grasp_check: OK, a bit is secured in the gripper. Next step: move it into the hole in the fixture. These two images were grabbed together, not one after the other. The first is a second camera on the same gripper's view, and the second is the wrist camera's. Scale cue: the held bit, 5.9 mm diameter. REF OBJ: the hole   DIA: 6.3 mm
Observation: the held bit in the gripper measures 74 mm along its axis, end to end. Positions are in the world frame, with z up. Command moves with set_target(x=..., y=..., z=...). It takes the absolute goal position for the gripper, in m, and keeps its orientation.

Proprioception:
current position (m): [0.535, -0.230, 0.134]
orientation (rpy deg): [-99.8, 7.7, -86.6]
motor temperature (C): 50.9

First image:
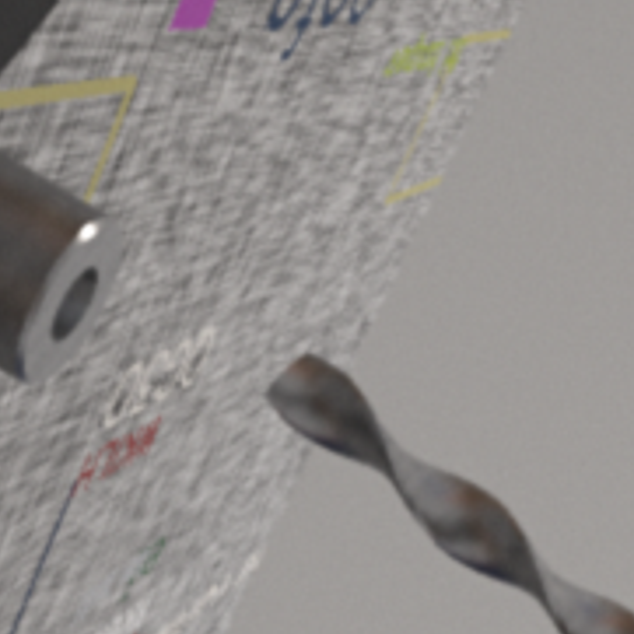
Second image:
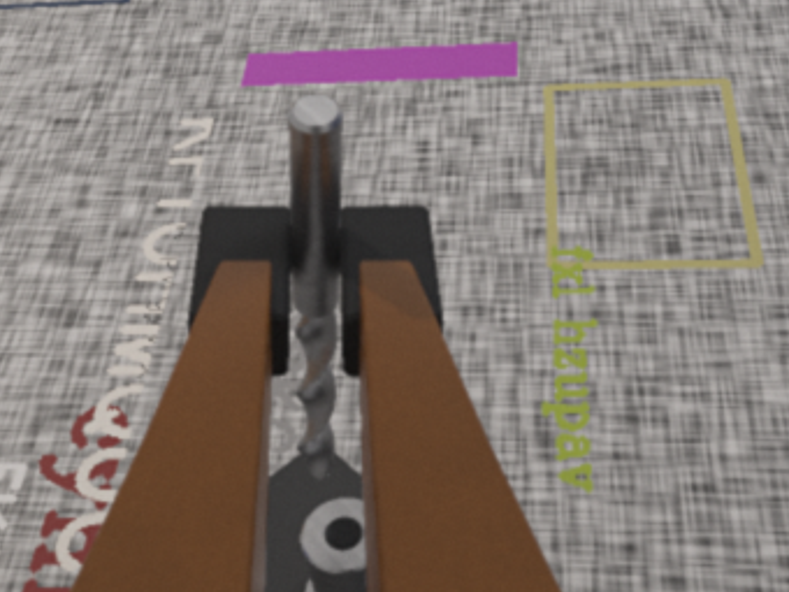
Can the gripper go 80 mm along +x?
set_target(x=0.615, y=-0.230, z=0.134)
